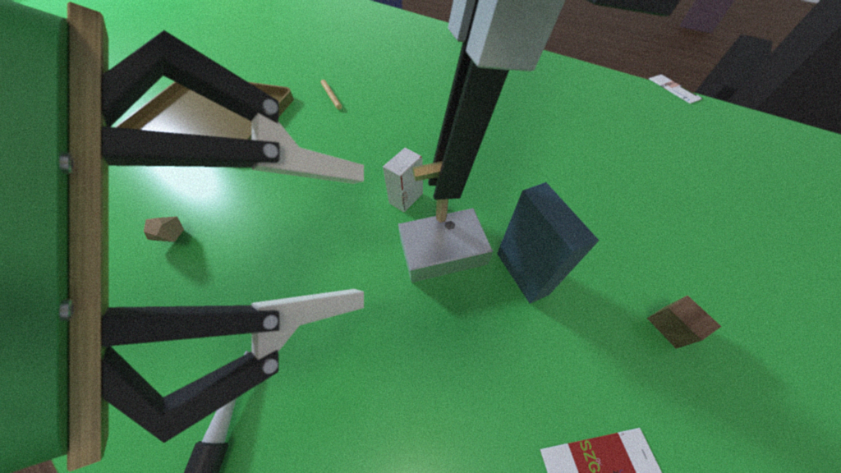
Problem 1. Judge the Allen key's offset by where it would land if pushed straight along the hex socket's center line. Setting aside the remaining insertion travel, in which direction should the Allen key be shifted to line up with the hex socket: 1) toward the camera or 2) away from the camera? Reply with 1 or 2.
1

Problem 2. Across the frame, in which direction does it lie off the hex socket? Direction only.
left
